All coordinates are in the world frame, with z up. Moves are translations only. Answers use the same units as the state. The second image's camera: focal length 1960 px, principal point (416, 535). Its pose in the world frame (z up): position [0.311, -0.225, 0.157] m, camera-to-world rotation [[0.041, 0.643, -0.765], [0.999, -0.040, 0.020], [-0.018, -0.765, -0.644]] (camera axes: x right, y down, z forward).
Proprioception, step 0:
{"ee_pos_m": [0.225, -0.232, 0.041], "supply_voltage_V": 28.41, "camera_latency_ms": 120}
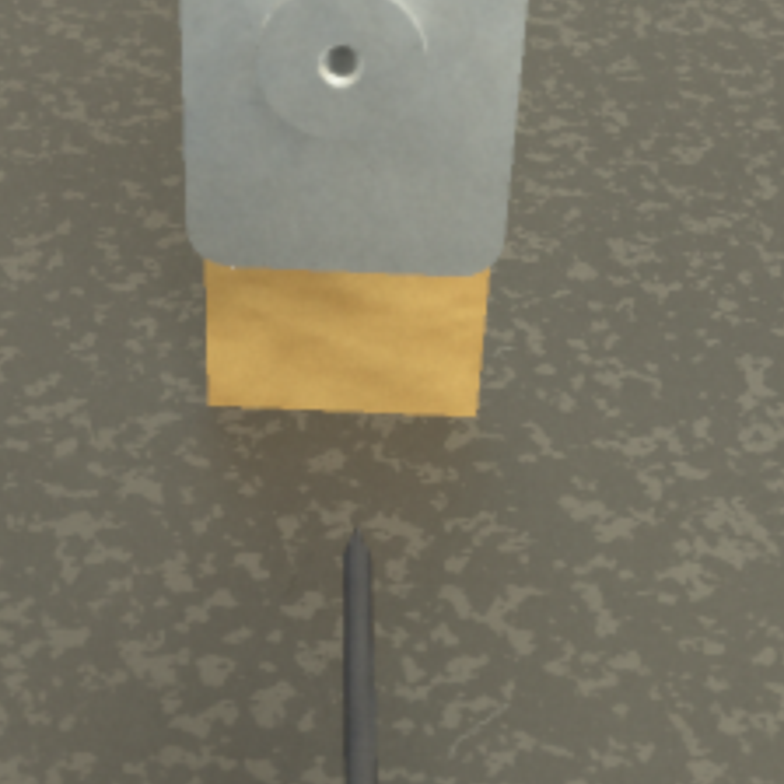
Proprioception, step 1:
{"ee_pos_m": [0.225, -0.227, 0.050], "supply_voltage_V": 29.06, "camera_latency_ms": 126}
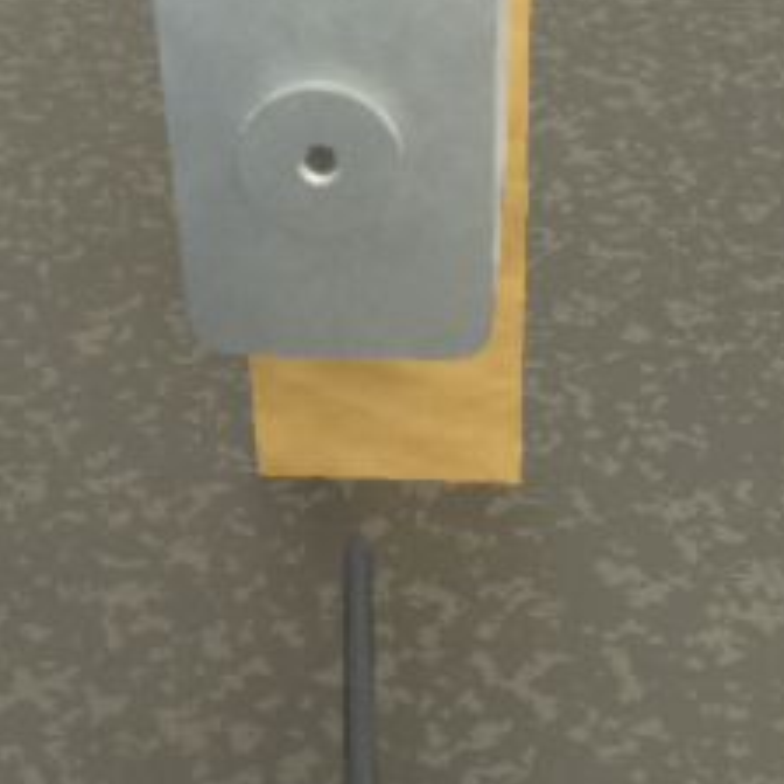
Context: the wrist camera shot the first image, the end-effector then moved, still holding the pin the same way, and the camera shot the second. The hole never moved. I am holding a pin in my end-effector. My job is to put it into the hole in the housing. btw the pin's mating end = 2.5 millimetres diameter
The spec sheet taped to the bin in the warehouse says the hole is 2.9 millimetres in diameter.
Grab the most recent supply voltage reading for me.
29.06 V

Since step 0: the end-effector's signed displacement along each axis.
[0.000, 0.005, 0.009]
